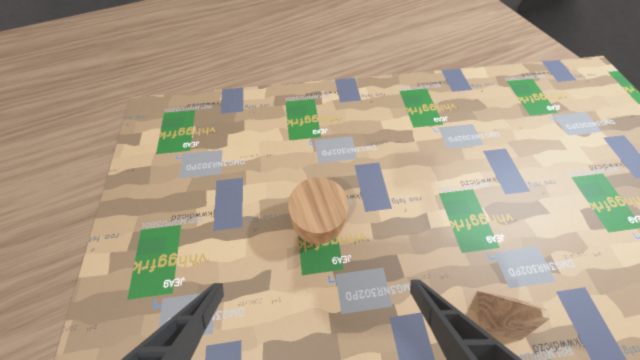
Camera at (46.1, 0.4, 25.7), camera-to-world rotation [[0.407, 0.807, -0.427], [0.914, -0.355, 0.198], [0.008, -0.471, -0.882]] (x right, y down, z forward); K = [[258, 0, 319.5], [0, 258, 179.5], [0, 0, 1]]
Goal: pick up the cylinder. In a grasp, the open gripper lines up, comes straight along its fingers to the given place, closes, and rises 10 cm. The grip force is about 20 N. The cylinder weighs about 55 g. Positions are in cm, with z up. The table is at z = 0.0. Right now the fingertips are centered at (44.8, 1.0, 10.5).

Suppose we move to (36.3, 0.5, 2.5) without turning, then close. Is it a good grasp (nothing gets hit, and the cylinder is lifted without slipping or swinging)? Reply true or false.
false

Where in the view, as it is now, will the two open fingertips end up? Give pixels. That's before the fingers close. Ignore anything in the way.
(223, 211) and (330, 210)

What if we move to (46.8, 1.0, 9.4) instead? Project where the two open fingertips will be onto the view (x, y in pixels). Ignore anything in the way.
(239, 328) and (424, 325)

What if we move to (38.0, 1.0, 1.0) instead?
(237, 230) and (341, 228)
